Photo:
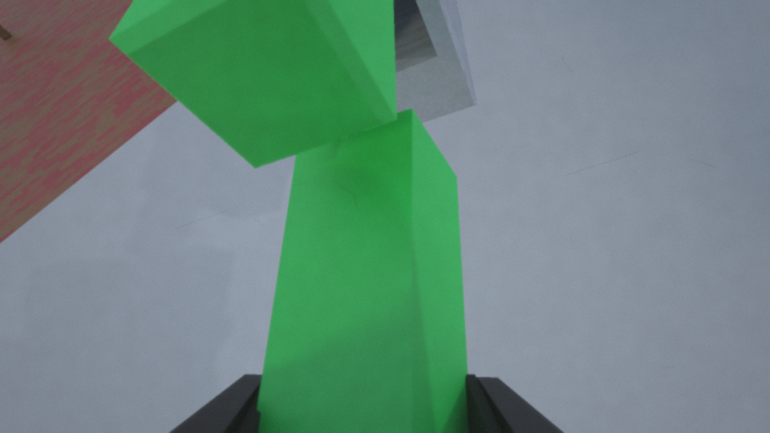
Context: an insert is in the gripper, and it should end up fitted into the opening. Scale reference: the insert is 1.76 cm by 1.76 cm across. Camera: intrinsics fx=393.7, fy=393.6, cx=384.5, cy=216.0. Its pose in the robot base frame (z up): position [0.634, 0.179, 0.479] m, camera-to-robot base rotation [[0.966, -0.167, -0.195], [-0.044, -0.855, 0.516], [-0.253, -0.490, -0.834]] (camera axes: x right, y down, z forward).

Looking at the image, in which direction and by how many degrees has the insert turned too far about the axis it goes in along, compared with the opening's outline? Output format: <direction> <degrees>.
counterclockwise 2
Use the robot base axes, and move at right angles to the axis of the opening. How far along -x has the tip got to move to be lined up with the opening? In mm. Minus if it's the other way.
0.5
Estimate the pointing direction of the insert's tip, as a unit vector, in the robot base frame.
[0.10, 0.99, 0.08]
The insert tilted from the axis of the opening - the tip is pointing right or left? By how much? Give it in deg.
2° right
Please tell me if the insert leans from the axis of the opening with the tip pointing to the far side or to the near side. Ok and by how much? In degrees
8° to the near side
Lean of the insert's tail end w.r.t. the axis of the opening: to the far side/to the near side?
Far side
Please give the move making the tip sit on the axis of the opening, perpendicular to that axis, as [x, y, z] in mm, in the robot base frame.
[-0.5, 0.1, 2.0]
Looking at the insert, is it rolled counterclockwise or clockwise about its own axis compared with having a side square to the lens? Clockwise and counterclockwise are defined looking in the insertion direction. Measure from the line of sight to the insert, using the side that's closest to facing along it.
Counterclockwise
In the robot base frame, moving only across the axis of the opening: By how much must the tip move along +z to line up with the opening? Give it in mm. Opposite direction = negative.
2.0
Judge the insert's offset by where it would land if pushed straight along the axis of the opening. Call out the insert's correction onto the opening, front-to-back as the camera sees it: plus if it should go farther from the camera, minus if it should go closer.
-1.8 mm
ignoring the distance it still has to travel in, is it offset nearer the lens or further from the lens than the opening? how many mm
further from the lens, 1.8 mm
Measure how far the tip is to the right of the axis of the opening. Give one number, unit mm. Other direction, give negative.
1.1
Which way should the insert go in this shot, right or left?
It should go left.
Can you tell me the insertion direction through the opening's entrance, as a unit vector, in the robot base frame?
[0.03, 1.00, -0.05]
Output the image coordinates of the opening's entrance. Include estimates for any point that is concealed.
(376,35)
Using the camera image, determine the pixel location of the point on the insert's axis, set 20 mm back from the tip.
(376,284)
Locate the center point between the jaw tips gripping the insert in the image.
(371,394)
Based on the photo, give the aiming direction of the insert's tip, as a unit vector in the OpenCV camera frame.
[0.03, -0.90, 0.43]
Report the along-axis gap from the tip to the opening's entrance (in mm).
27.9
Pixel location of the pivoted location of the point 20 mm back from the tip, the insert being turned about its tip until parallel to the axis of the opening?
(382,276)
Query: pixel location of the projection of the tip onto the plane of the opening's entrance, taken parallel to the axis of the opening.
(381,44)
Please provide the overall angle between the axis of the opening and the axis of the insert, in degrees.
8
